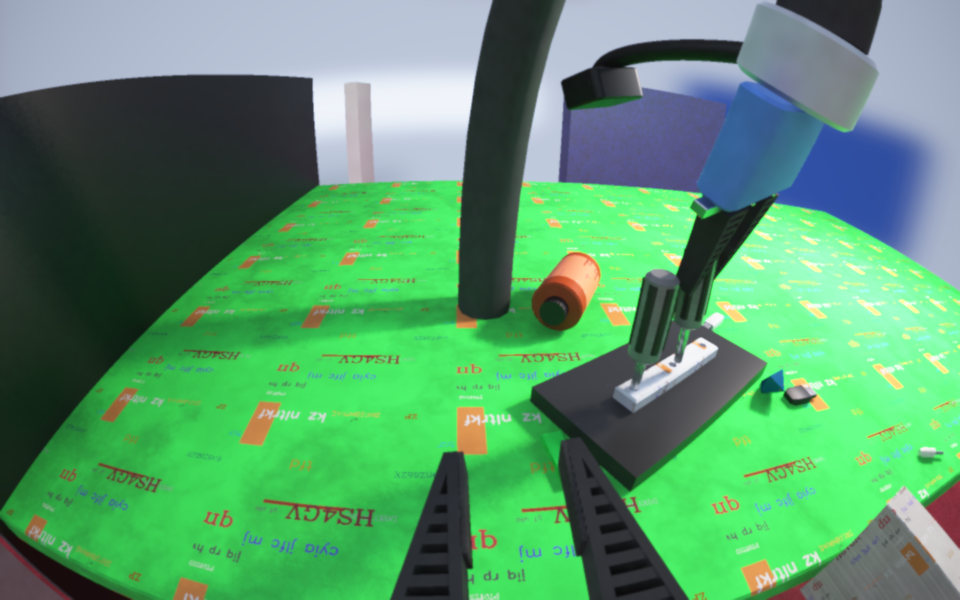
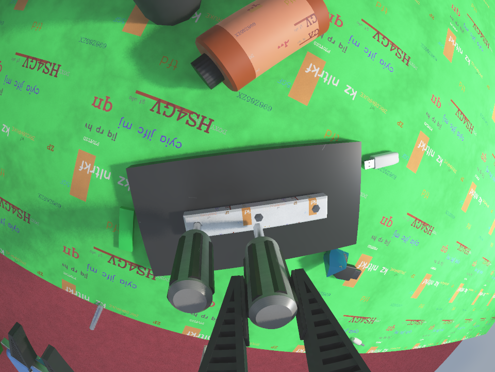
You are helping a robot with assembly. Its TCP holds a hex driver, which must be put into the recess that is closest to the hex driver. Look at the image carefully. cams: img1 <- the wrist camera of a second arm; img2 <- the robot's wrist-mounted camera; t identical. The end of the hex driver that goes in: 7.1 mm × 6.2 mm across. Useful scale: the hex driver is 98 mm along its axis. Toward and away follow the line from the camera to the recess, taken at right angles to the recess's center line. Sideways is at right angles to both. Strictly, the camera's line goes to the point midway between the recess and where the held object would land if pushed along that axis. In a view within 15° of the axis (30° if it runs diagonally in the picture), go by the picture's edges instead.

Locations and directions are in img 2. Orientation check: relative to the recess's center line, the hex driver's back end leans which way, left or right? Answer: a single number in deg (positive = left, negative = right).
5
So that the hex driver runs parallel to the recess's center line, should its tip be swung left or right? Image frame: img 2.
left
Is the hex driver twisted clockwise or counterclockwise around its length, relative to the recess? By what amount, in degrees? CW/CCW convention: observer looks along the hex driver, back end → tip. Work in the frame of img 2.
Hard to tell from this view: probably between 19 degrees clockwise and 9 degrees counterclockwise. I'd look again from closer, or from another side.
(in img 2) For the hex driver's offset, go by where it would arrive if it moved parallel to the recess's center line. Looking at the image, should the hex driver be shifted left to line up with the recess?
No
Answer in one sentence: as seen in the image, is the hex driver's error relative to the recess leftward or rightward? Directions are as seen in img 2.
Its error is leftward.
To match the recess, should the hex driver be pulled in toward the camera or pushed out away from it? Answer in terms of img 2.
Pulled in
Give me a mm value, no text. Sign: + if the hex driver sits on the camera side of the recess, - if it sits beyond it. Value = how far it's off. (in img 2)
-3.6
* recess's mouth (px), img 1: (672, 364)
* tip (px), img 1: (677, 361)
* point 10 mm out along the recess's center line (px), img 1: (675, 354)
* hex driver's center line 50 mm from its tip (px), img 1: (690, 306)
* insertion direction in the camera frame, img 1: [-0.02, 0.88, 0.47]
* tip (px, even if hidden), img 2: (257, 226)
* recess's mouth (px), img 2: (258, 217)
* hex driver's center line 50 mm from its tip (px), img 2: (263, 261)
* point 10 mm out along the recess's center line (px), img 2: (260, 222)
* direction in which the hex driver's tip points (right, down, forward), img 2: [-0.04, -0.27, 0.96]
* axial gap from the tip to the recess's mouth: 6.7 mm
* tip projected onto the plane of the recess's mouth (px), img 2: (256, 223)
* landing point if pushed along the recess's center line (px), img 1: (675, 368)
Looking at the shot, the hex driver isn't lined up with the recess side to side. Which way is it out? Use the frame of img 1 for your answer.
Right
